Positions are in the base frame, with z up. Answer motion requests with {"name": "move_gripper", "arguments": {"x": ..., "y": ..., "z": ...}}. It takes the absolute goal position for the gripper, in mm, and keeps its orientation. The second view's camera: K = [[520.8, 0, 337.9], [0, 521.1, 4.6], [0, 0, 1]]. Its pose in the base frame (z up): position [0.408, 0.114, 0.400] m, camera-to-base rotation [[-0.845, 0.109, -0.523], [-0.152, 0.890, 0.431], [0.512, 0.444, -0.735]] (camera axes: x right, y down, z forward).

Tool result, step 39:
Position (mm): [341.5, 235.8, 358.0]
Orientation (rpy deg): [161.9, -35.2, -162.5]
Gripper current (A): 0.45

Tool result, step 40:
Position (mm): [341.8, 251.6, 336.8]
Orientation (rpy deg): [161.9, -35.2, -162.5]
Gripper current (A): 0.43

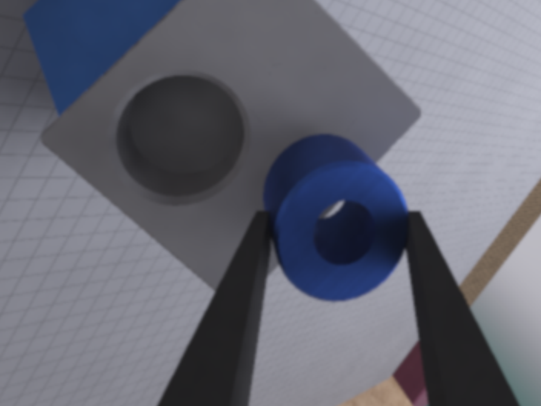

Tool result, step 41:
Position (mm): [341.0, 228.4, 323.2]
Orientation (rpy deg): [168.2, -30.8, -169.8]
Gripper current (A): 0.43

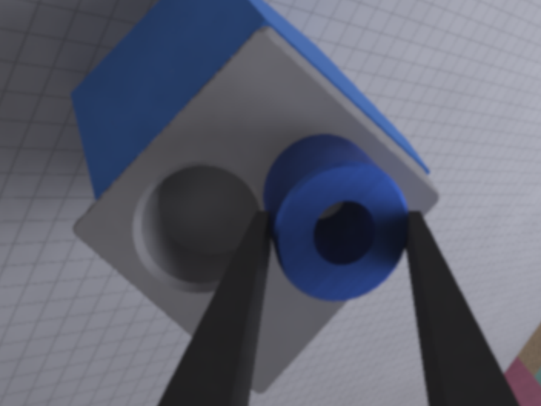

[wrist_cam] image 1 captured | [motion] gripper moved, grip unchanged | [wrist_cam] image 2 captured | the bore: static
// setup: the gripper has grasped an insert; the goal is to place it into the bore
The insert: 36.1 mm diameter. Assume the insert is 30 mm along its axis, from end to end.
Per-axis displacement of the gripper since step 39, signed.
[-0.5, -7.4, -34.8]
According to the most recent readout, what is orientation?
[168.2, -30.8, -169.8]
